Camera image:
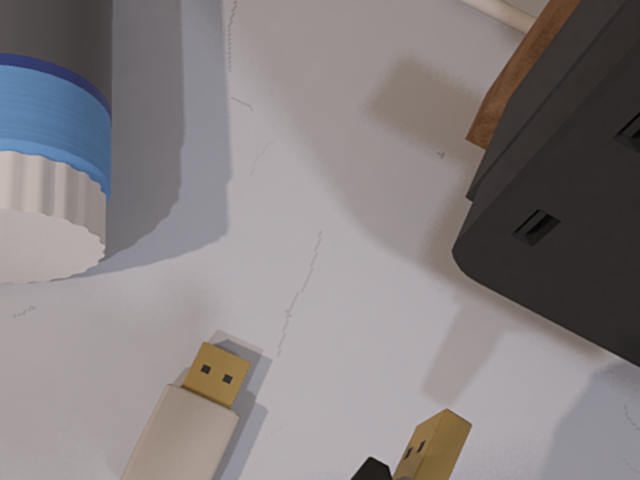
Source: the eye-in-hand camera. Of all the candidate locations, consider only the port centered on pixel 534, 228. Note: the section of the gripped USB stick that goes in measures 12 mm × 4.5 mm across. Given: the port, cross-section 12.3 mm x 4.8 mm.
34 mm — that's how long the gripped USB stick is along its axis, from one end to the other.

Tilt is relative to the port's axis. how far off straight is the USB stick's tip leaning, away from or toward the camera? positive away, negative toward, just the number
+4°

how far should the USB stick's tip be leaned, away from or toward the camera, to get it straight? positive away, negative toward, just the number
-4°

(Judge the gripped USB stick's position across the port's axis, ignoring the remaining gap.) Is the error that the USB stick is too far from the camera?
No

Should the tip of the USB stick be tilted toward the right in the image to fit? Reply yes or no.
no
